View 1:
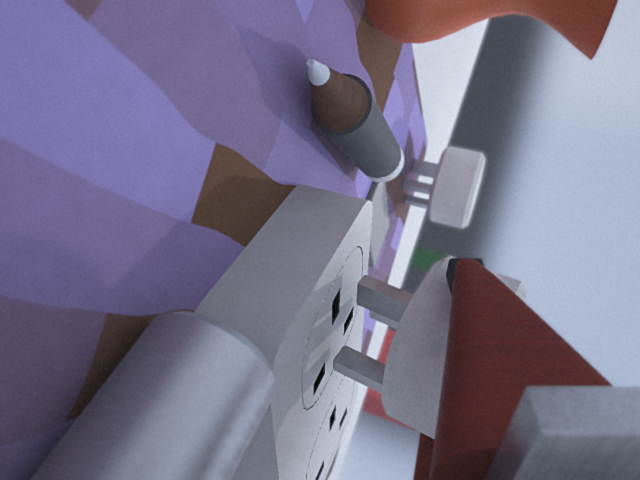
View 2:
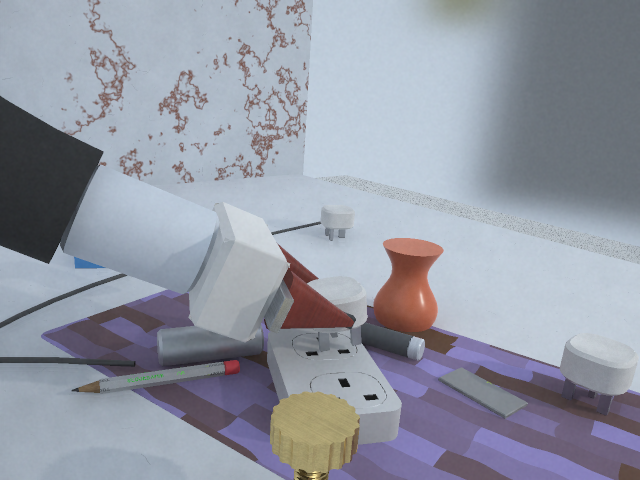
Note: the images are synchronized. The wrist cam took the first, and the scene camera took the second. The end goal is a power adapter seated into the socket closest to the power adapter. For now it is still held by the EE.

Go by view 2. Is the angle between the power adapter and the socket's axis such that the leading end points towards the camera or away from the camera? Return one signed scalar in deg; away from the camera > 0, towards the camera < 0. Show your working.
If it were straight, the power adapter would be seen about 63° from end-on
It's seen about 60° from end-on
Its tail end leans 63 - 60 = 3° towards the camera, so its leading end points away from the camera
Answer: 3
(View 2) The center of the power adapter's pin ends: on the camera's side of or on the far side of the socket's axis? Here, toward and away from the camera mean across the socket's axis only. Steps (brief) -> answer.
View 2: leading end at [336, 340], socket at [324, 345]
View 1: leading end at [357, 307], socket at [335, 326]
Let g be the gap along the axis, d the offset away from view 2's camera, and s the offset to the right in view 2
s ≈ 8.0 mm
In view 2 it looks 4.2 mm out along the axis: 0.88 g + 0.47 d - 0.01 s = 4.2
In view 1 it looks -6.7 mm across the axis (down is positive): -0.83 d - 0.56 s = -6.7
Solving: g = 3.4 mm, d = 2.7 mm
Answer: Far side
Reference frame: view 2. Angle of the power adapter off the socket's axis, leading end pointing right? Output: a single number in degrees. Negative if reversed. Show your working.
Leading end at [336, 340]
30 mm back along its center line: [334, 300]
If it were straight, that would be at [339, 299]
The difference has a component of 5.8 px left
At about 1.5 px/mm, that's 5.8 / 1.5 = 3.9 mm
Its tail end leans asin(3.9 / 30) = 7° that way, so its leading end points right
Answer: 7
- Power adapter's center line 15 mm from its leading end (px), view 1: [407, 329]
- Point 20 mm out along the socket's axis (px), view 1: [407, 349]
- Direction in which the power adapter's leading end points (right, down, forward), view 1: [-0.86, -0.33, 0.39]
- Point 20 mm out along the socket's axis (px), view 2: [326, 318]
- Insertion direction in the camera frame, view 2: [-0.06, 0.95, 0.30]
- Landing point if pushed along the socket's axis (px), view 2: [336, 344]
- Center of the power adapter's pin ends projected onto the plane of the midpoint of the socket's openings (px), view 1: [346, 304]
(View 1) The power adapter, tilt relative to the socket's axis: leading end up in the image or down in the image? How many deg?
6 deg up
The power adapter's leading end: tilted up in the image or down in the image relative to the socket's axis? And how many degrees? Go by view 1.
6 deg up
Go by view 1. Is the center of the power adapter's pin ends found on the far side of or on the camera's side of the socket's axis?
Far side
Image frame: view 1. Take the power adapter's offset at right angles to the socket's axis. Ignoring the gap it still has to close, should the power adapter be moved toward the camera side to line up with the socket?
Yes
